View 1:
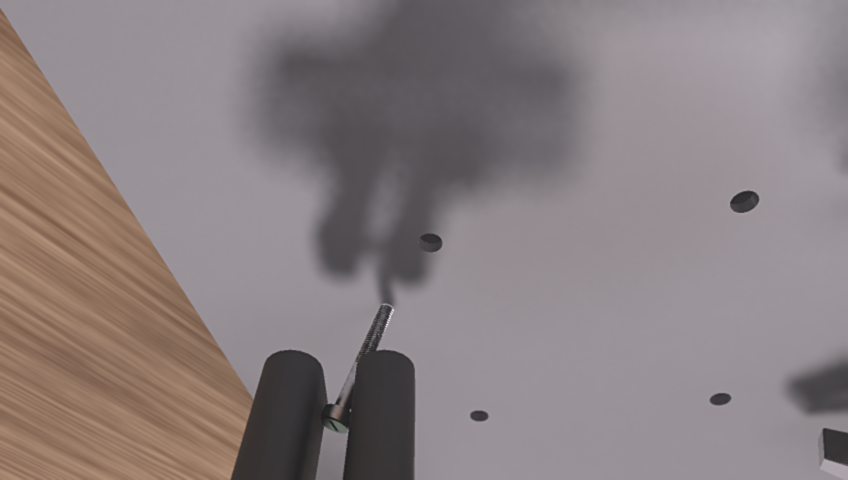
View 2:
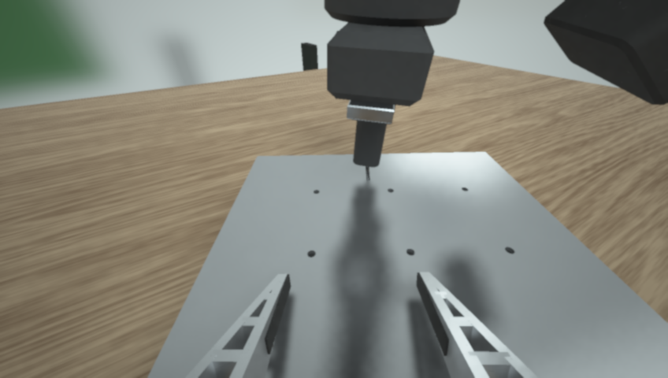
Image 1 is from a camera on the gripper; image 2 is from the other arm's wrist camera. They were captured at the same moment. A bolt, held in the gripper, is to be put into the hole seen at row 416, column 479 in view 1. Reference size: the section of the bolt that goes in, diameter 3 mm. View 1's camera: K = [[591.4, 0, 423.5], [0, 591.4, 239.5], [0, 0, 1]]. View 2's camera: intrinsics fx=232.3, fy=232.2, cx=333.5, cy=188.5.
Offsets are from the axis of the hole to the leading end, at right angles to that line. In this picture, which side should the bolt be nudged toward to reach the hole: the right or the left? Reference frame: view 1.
It should be nudged toward the right.
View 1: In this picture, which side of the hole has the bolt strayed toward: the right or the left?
It has strayed toward the left.
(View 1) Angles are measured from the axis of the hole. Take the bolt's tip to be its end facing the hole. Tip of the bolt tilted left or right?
Right
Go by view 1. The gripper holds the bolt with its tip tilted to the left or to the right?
The tip is tilted to the right.
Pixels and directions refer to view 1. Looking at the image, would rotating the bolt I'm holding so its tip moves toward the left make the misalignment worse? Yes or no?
No
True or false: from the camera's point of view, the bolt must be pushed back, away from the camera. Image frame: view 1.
True
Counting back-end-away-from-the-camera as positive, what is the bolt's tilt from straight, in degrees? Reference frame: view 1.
11 degrees
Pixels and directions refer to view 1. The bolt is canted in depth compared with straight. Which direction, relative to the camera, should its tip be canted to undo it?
Away from the camera
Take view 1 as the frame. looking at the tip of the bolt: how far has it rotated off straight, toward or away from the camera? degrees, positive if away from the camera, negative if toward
-11°
